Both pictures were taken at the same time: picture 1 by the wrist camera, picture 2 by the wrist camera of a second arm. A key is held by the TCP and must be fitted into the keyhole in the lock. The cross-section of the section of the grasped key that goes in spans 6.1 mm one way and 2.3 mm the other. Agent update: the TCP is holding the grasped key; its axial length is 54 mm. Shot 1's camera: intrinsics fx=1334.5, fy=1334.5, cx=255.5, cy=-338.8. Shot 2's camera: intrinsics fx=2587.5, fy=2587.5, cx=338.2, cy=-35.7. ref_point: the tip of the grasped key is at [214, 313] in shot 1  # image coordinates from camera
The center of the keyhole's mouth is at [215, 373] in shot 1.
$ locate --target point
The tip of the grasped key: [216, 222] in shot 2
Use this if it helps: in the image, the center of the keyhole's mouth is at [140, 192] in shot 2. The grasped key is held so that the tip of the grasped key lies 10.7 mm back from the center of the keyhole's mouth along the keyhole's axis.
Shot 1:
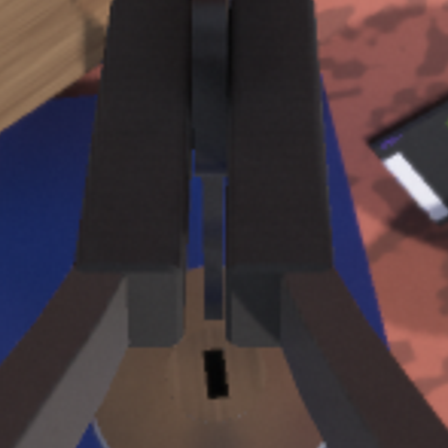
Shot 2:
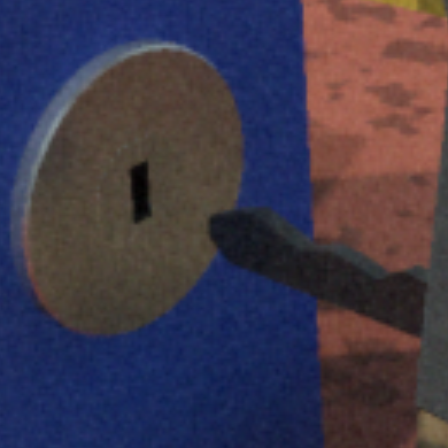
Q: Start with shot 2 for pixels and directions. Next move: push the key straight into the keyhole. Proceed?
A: No. Twist the key 7 degrees counterclockwise, as seen from its back end. Then push it straight in.
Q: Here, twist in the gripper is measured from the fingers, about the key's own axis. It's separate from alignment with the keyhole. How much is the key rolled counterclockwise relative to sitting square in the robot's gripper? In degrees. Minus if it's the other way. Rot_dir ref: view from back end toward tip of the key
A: 1
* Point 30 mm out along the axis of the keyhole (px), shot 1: [213, 196]
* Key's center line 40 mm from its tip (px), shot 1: [211, 55]
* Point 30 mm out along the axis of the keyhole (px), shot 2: [361, 279]
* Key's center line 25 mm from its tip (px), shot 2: [408, 296]
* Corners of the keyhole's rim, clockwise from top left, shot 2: [129, 168], [147, 159], [151, 216], [133, 225]
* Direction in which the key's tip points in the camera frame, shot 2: [-0.74, -0.21, 0.64]
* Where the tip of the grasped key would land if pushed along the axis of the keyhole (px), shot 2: [140, 192]
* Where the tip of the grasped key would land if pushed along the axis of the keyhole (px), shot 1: [215, 373]
